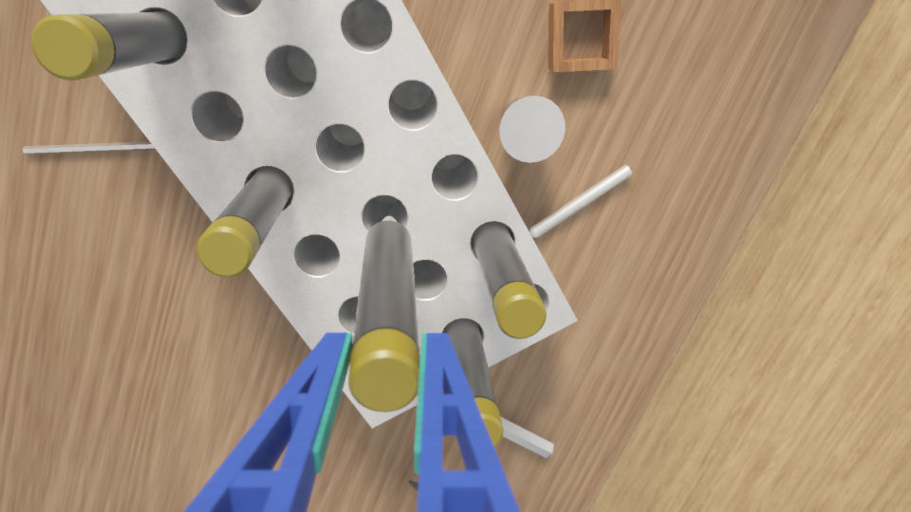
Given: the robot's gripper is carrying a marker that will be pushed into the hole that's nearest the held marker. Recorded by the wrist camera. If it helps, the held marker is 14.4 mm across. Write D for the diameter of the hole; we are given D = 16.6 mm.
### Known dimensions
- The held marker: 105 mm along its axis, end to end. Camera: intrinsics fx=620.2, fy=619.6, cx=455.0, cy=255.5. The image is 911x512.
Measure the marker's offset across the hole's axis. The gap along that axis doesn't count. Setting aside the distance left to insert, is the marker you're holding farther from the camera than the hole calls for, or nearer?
Nearer

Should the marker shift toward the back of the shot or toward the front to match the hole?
Toward the back

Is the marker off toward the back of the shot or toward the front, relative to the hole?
Toward the front

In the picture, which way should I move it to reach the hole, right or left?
left

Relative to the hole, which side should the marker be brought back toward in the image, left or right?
Left
